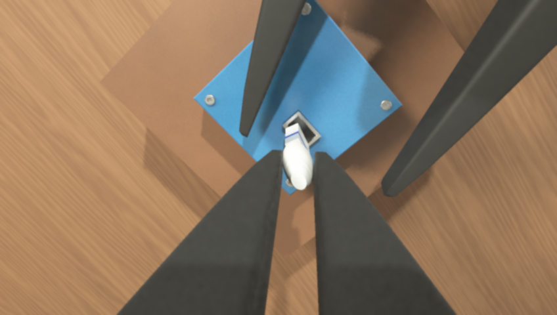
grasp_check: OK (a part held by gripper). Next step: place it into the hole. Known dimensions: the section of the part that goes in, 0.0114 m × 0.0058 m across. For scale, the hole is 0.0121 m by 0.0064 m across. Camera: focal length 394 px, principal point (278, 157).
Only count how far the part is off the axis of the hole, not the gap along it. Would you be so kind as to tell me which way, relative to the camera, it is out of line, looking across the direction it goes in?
Away from the camera

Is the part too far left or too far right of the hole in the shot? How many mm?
Left, 2.1 mm

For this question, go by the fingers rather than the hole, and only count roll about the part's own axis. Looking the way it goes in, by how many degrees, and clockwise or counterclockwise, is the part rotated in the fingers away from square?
It's rotated 27.1° counterclockwise away from square.

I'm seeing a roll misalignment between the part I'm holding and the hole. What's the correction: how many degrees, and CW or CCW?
16.7° CCW
